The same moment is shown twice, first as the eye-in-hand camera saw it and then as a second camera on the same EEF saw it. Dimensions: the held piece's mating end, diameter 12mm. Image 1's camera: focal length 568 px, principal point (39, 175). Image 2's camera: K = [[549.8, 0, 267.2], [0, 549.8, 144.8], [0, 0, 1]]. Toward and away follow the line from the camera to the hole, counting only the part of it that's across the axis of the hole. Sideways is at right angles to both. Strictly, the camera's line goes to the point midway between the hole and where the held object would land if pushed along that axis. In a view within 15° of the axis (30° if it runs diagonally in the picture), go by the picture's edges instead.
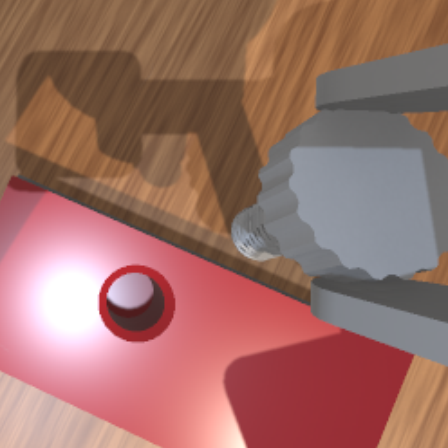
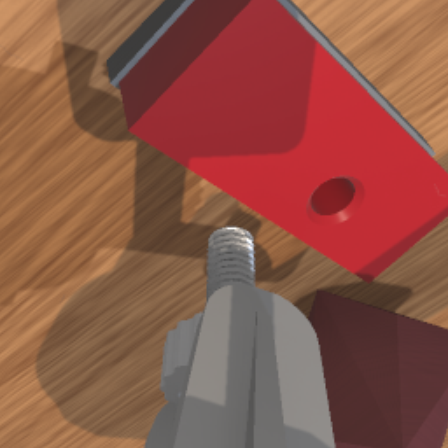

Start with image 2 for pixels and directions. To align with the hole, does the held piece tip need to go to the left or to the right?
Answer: right
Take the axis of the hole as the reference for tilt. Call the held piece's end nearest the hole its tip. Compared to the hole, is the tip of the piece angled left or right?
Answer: Right.
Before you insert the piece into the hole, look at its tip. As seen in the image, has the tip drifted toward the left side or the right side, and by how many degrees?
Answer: The right side, 16 degrees
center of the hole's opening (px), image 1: (136, 303)
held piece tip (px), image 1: (255, 234)
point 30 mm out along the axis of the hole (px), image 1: (155, 329)
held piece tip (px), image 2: (231, 239)
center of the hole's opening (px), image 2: (335, 201)
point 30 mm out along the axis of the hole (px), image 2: (388, 283)
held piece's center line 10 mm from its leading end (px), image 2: (230, 272)
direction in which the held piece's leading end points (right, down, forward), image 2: [-0.05, -0.67, 0.74]
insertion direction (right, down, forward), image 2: [-0.30, -0.54, 0.78]
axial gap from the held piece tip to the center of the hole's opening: 1.8 mm
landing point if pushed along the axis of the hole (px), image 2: (229, 235)
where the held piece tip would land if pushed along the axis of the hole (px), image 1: (252, 234)
